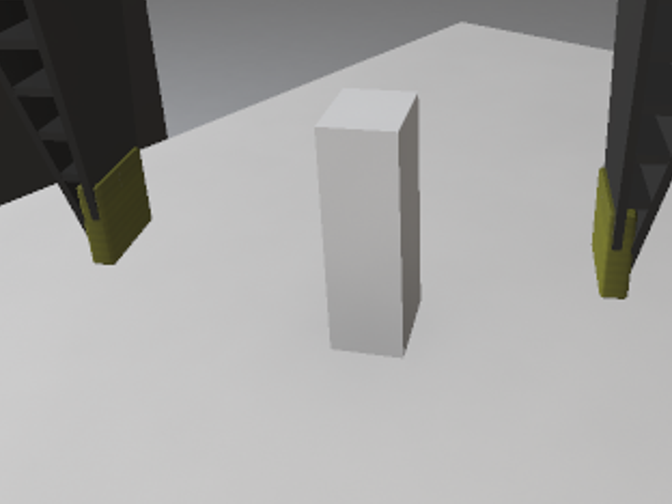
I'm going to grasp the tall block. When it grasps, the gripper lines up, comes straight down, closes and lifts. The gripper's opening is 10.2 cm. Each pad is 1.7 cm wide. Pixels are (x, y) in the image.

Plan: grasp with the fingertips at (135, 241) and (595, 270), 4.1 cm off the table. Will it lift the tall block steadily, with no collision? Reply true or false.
false
